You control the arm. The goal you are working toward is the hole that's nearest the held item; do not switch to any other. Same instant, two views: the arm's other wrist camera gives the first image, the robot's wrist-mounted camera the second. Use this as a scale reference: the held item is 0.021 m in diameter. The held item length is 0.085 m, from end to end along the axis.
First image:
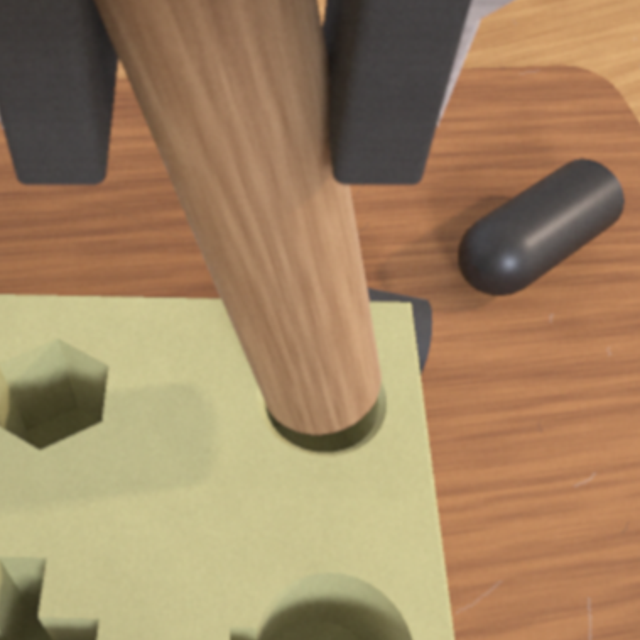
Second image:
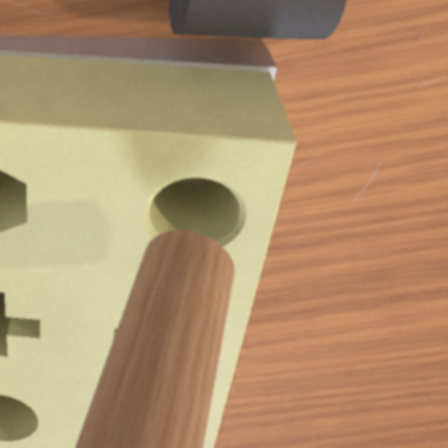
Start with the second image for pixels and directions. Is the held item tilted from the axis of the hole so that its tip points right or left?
Right
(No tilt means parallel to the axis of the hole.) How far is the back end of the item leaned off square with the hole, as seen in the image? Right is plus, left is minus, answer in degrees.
-14°
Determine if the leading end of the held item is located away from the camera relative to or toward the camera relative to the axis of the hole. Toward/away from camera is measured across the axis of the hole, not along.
Away
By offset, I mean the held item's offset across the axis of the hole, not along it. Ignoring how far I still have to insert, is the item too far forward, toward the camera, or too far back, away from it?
It's too far back.
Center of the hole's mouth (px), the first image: (321, 397)
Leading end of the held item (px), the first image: (320, 379)
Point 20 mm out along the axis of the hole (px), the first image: (334, 337)
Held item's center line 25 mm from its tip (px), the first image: (296, 297)
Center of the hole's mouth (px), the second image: (194, 216)
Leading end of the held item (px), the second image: (188, 265)
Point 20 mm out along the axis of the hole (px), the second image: (201, 276)
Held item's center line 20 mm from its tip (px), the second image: (170, 332)
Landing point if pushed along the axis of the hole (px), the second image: (185, 228)
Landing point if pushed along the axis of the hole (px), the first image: (313, 415)
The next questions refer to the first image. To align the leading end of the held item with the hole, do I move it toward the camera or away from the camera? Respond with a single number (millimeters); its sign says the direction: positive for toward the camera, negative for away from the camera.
-4
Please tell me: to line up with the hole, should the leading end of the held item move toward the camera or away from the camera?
Away
